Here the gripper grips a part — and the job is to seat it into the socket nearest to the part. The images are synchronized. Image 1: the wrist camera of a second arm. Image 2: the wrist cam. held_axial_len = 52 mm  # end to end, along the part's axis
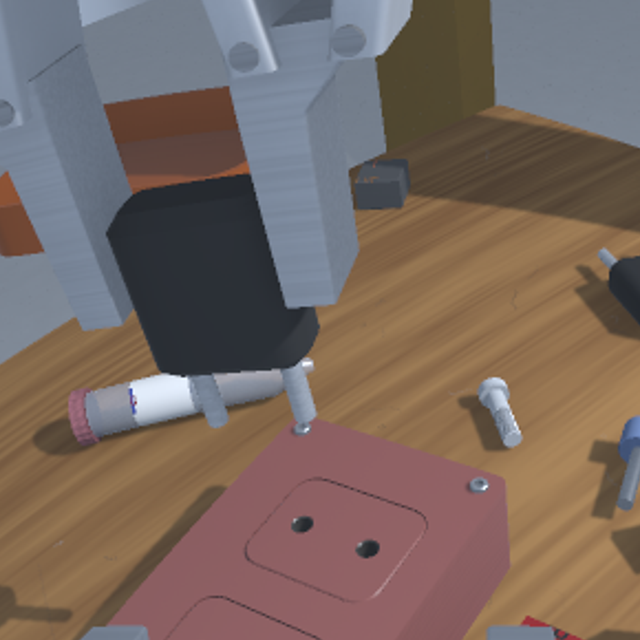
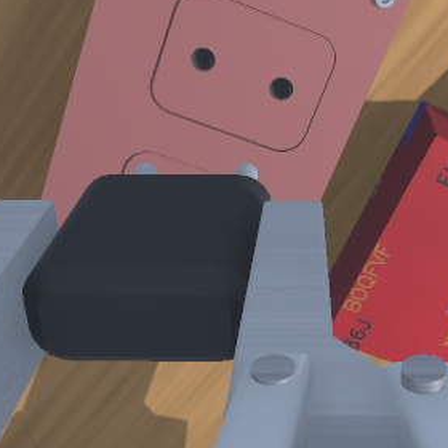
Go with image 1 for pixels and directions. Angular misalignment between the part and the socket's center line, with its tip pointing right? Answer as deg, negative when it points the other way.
2
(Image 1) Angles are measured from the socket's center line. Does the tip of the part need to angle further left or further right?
Further left
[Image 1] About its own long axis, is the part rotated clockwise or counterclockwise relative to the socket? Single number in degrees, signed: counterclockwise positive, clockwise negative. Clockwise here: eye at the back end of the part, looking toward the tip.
22
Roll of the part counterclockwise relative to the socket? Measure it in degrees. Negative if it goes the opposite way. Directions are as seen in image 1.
22
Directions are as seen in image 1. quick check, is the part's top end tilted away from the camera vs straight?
yes
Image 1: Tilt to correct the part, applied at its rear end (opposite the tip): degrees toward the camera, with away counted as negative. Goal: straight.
2°
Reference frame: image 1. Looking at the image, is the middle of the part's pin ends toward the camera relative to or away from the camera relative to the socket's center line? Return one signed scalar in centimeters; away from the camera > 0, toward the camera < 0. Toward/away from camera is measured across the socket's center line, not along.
-0.27
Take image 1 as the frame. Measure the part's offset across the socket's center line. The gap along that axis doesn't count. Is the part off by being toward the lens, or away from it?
Toward the lens, 2.7 mm.
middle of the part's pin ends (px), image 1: (262, 420)
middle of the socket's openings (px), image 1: (334, 536)
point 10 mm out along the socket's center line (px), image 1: (326, 506)
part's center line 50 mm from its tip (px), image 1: (191, 200)
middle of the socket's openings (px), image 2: (242, 74)
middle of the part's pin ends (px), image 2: (196, 172)
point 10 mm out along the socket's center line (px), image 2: (239, 88)
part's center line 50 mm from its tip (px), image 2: (138, 320)
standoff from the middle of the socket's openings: 4.12 cm
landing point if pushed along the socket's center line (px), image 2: (216, 99)
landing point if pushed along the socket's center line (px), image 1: (302, 554)
